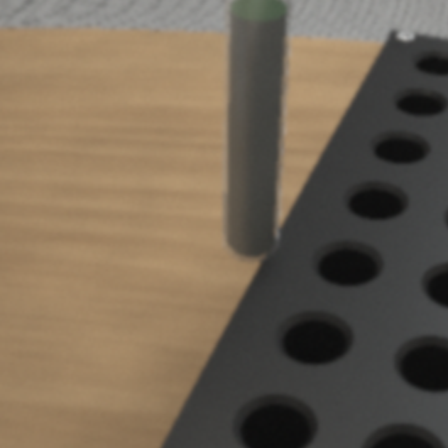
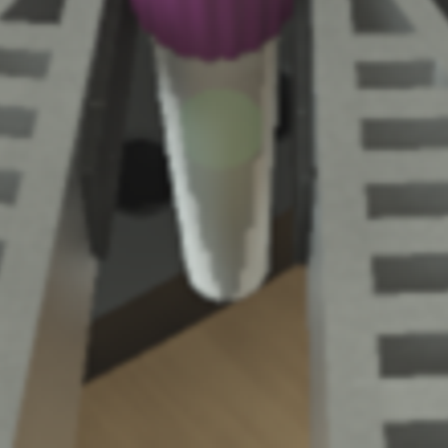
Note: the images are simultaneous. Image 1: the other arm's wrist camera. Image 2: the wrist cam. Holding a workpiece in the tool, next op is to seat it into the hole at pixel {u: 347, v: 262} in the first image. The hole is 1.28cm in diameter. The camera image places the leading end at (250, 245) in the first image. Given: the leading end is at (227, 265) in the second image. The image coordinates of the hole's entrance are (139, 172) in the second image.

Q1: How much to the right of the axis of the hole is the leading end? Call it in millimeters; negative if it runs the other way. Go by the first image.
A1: -20.8
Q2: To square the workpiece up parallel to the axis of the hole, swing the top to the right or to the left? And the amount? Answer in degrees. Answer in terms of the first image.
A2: 4 deg left
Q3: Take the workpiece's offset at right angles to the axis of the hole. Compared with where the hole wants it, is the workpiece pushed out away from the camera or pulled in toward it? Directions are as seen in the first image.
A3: Pushed out
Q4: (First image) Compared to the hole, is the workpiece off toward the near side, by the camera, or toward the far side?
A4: Toward the far side, 3.7 mm.
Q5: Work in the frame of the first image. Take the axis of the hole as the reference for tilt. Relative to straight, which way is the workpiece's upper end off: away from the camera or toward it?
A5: Its upper end is off toward the camera.
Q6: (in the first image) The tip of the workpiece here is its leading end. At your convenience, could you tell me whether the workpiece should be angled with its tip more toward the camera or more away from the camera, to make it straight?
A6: Toward
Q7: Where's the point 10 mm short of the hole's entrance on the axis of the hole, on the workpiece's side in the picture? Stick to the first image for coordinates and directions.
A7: (349, 225)
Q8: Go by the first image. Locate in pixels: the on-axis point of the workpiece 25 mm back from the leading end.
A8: (253, 152)
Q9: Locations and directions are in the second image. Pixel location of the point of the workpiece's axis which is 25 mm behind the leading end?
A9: (224, 216)
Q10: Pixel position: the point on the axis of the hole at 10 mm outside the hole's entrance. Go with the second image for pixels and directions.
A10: (135, 155)
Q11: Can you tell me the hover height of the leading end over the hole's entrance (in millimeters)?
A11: 2.0
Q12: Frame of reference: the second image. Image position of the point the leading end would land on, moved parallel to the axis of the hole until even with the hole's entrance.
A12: (227, 268)
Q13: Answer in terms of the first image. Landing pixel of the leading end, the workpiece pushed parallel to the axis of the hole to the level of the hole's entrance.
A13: (250, 252)
